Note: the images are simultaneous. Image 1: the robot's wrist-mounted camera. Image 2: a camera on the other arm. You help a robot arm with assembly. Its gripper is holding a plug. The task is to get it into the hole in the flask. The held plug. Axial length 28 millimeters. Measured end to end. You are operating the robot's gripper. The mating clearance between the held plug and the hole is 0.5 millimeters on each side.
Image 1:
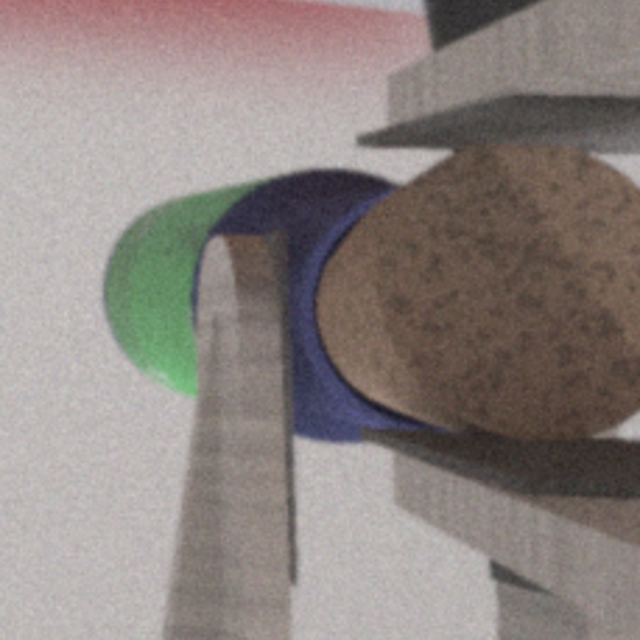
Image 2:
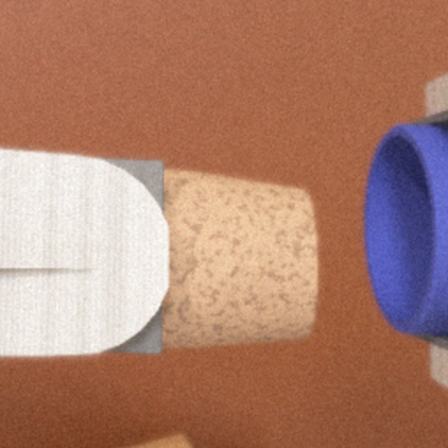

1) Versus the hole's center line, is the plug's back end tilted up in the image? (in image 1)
Yes
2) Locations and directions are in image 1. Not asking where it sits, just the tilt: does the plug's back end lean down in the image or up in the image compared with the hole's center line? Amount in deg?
6° up
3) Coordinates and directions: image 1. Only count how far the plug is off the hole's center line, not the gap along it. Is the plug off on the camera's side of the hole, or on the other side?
the camera's side
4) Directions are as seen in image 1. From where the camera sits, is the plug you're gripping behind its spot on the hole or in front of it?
In front
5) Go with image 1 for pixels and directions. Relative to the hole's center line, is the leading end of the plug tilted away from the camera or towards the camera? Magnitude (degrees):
0°
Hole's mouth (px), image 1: x=432, y=311
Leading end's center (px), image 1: x=418, y=313
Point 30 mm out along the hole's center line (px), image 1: x=552, y=320
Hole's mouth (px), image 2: x=396, y=227
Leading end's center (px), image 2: x=304, y=262
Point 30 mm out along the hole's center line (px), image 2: x=153, y=217
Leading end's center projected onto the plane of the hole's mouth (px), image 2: x=397, y=266
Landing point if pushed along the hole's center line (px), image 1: x=381, y=310
